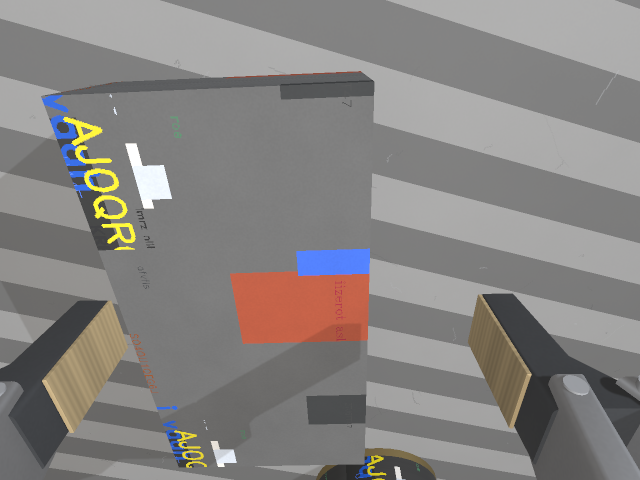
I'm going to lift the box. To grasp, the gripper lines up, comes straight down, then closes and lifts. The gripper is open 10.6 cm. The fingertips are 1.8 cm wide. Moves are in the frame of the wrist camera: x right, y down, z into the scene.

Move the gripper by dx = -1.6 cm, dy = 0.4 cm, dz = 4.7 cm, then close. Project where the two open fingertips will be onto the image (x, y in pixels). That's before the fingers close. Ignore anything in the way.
[142, 310] and [389, 305]

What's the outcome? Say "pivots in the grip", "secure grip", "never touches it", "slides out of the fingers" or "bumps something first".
secure grip

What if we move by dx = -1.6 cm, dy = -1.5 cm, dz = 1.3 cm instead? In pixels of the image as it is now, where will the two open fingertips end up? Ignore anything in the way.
[95, 272] and [409, 267]

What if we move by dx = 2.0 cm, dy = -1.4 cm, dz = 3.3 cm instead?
[215, 269] and [487, 264]
